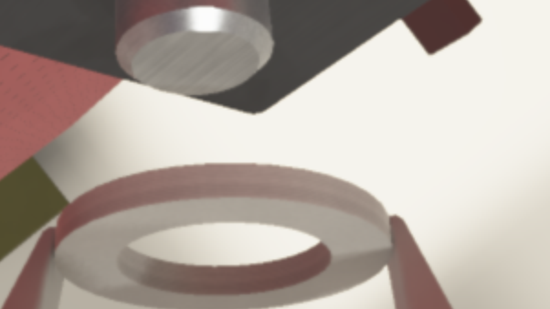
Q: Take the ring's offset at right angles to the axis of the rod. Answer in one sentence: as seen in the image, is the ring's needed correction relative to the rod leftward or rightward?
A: Its needed correction is leftward.
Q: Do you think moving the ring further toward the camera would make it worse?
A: No
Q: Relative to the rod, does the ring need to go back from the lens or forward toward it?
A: Forward toward the lens, 16 mm.
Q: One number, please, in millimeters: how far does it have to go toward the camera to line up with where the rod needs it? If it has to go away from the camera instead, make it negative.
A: +16 mm
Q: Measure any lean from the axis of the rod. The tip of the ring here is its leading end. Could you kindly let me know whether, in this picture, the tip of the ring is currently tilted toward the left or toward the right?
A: The tip is tilted toward the right.
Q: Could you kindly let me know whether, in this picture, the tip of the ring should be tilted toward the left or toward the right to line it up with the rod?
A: The tip should be tilted toward the left.
